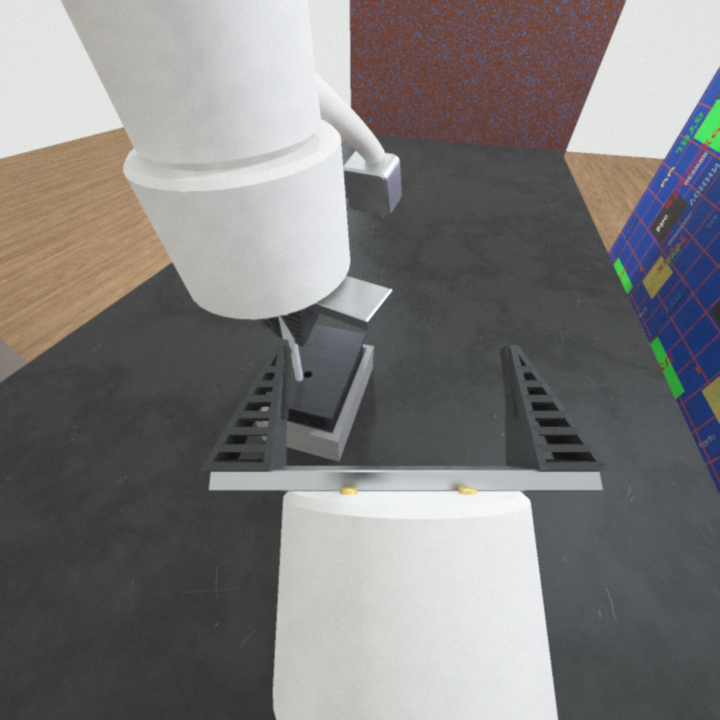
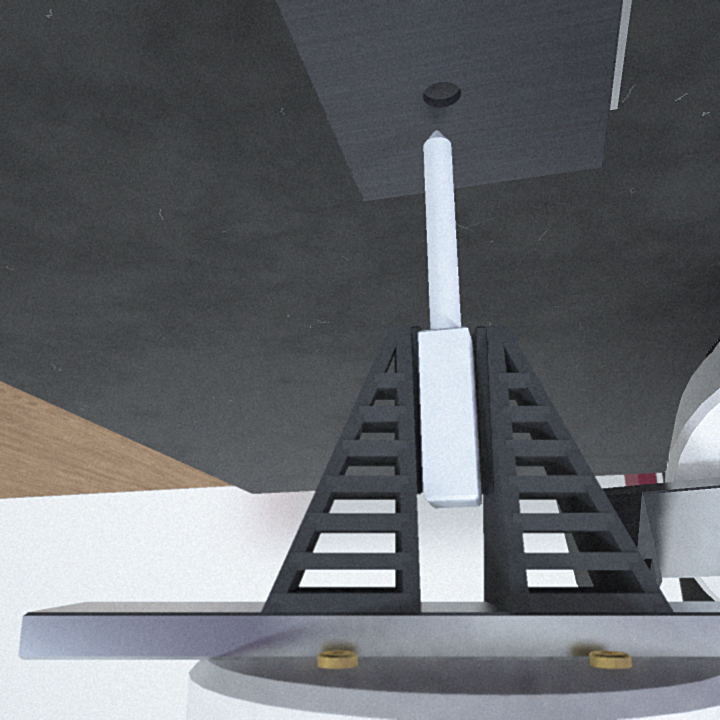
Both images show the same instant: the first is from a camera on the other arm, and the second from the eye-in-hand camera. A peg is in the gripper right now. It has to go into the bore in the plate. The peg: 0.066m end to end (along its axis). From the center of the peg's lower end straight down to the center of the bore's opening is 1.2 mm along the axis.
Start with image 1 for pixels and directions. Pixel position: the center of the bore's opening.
(307, 374)

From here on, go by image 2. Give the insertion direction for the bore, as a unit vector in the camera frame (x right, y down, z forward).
[-0.02, -0.94, 0.34]

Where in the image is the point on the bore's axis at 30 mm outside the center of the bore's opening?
(452, 254)

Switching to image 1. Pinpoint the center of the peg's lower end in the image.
(300, 381)

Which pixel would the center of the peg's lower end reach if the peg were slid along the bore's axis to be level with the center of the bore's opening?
(300, 382)

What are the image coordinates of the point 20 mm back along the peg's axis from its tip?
(296, 360)

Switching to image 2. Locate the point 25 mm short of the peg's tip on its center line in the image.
(442, 256)

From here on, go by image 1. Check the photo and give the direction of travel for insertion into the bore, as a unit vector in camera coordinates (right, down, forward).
[0.00, 0.70, 0.71]

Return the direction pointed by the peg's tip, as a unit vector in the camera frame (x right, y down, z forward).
[0.00, 0.72, 0.70]

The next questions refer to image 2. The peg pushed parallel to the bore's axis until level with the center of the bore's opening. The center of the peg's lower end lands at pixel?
(436, 126)

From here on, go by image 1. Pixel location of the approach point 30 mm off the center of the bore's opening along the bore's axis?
(302, 342)

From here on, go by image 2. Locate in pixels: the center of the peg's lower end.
(436, 132)

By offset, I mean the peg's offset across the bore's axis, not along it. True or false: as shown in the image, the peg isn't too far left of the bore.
False

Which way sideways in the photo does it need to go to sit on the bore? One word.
right

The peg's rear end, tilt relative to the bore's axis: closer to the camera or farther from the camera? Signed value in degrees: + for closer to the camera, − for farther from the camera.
1.3

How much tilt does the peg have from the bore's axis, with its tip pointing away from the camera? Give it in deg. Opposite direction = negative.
1.3

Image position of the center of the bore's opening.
(441, 95)

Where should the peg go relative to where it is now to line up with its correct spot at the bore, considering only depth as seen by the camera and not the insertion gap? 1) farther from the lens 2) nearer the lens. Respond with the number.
2

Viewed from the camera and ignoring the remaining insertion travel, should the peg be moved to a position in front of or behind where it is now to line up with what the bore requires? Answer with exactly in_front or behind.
in_front

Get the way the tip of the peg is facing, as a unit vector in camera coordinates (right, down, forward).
[0.00, -0.94, 0.35]

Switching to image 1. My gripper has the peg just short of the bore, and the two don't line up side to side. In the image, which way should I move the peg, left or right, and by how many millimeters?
Right, 6.0 mm

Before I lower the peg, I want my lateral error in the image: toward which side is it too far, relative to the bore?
The left.
